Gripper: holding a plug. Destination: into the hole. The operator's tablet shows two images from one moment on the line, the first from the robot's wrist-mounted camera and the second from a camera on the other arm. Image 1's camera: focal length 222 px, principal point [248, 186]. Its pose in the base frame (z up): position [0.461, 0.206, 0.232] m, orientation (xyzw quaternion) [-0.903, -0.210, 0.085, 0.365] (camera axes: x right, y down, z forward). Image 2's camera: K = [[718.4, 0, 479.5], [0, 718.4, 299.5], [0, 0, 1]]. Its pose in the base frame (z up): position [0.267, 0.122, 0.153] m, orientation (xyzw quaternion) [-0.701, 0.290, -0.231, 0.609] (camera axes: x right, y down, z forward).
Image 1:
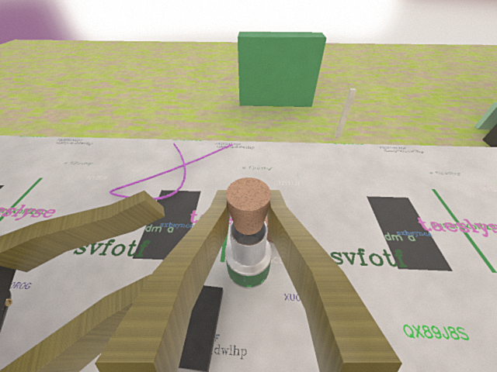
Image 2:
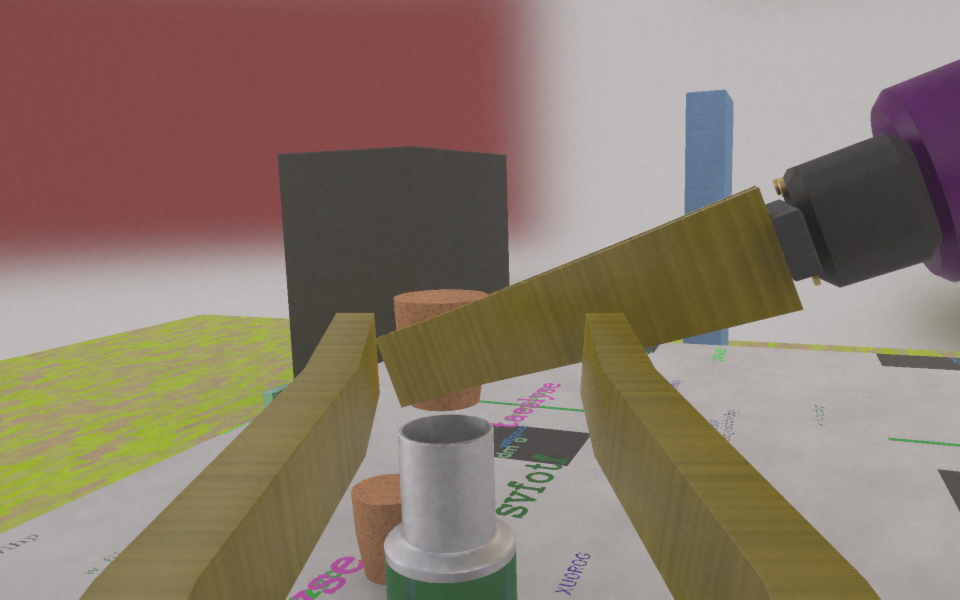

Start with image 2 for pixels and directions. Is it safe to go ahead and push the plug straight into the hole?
Yes. It's lined up and straight, so guide it straight in.
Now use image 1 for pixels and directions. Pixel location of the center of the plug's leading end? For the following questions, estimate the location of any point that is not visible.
[248, 222]
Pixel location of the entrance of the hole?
[248, 228]
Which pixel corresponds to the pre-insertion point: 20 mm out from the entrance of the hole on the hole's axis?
[248, 214]
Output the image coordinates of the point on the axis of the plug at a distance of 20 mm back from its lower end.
[248, 206]
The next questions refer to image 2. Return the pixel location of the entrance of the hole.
[445, 428]
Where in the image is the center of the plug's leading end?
[444, 400]
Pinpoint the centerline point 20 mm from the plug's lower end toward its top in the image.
[442, 341]
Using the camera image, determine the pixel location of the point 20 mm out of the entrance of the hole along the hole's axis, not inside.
[443, 370]
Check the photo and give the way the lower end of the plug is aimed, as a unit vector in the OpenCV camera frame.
[0.02, 0.99, 0.15]
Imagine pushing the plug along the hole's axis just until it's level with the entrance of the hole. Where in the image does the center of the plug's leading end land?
[445, 428]
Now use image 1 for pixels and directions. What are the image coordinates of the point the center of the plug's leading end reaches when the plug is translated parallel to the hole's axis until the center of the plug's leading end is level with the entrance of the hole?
[248, 228]
